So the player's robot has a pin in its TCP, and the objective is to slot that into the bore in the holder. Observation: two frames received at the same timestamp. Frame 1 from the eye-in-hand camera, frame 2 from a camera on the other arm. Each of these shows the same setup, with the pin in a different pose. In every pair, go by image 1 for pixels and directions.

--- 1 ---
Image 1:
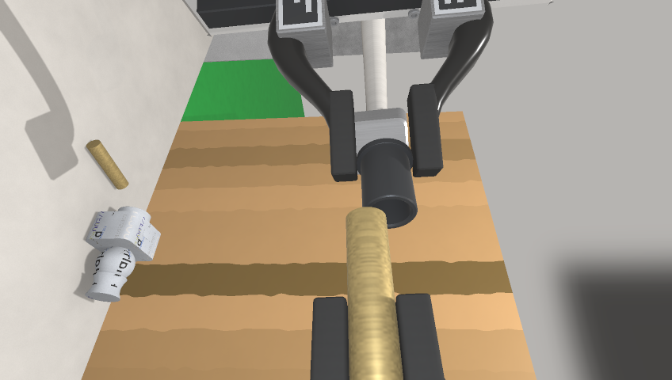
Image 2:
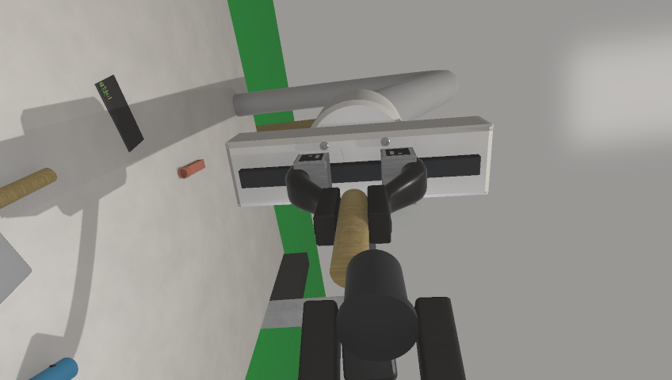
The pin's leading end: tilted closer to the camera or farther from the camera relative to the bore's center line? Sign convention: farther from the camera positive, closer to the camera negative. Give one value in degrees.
-3

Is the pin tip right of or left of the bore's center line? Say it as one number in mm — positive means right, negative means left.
-7.6
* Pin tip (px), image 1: [365, 218]
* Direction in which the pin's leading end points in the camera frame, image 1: [0.00, -0.78, 0.62]
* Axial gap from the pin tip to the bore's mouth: 1.8 mm

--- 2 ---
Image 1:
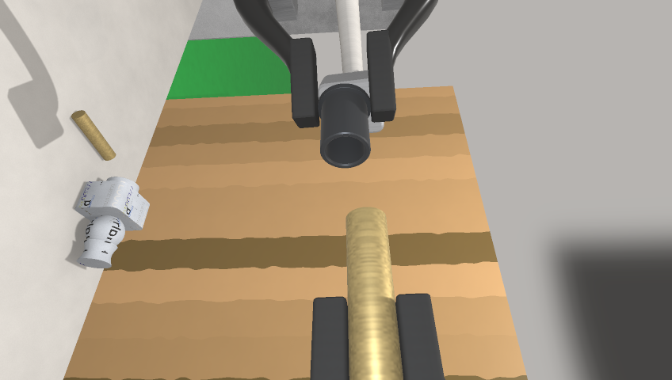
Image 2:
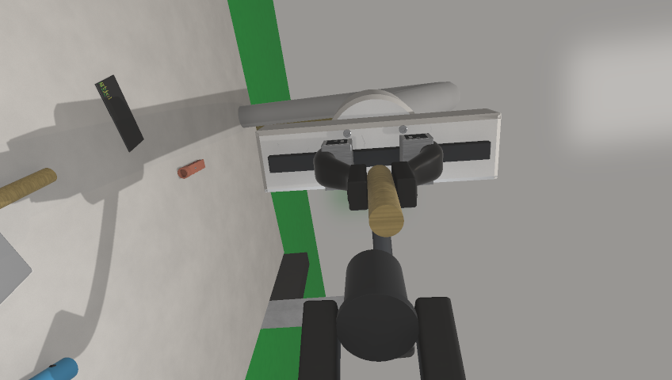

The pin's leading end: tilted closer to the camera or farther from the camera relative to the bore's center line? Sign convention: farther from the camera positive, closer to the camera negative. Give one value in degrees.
0

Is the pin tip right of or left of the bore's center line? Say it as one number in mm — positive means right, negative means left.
5.7
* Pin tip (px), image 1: [365, 218]
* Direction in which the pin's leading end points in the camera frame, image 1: [0.00, -0.78, 0.62]
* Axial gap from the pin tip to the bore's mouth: 22.8 mm
